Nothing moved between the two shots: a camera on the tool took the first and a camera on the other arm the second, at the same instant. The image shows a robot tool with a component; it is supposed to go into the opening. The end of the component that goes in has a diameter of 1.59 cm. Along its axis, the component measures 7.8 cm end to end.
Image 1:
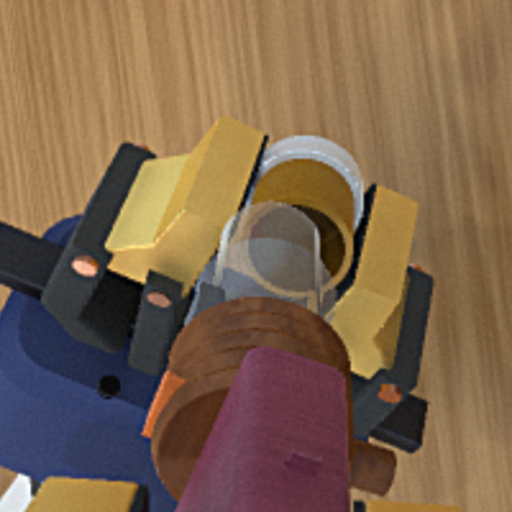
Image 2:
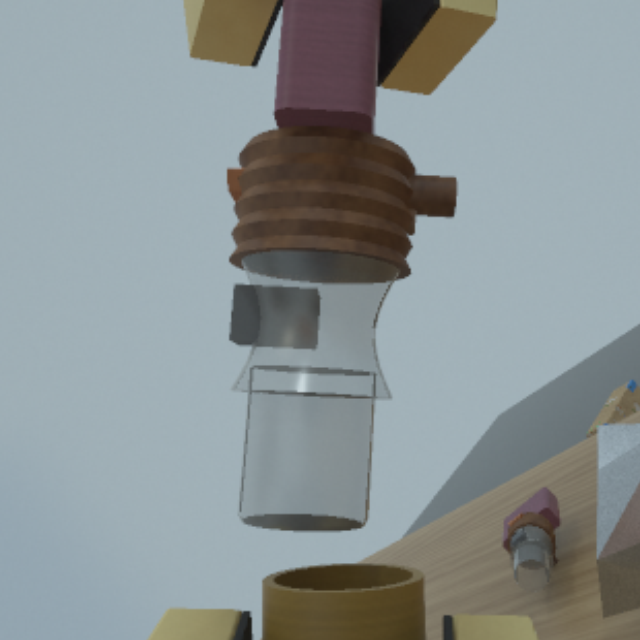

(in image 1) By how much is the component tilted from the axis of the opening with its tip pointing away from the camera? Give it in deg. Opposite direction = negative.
-2
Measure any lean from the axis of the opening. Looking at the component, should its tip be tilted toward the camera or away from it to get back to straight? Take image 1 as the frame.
away
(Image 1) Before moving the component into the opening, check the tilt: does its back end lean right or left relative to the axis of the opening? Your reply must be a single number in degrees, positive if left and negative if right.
-4
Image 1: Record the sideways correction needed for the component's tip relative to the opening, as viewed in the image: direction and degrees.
Right, 4°
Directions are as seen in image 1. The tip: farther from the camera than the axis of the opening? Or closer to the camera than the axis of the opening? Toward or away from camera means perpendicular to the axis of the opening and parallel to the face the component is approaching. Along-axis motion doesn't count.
Closer
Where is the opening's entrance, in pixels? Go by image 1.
(296, 249)
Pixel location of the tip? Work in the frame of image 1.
(270, 242)
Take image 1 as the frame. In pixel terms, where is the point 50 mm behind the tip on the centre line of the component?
(250, 481)
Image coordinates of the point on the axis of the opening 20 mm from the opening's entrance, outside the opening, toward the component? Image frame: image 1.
(285, 315)
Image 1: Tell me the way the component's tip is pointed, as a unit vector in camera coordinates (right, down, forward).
[0.01, -0.39, 0.92]
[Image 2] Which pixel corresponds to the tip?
(303, 522)
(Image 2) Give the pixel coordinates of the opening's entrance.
(343, 576)
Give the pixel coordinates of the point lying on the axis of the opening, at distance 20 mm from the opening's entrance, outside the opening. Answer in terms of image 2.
(341, 403)
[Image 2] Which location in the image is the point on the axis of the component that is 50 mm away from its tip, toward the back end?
(330, 136)
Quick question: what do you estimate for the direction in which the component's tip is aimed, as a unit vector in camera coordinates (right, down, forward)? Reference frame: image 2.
[-0.05, 0.98, -0.19]
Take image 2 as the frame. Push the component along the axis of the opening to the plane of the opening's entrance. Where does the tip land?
(303, 573)
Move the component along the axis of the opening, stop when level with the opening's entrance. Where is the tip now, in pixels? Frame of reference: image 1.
(274, 225)
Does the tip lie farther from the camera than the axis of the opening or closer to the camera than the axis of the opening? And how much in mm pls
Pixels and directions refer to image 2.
Farther, 2.9 mm
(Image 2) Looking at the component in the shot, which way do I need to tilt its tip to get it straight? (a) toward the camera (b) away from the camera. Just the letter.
a
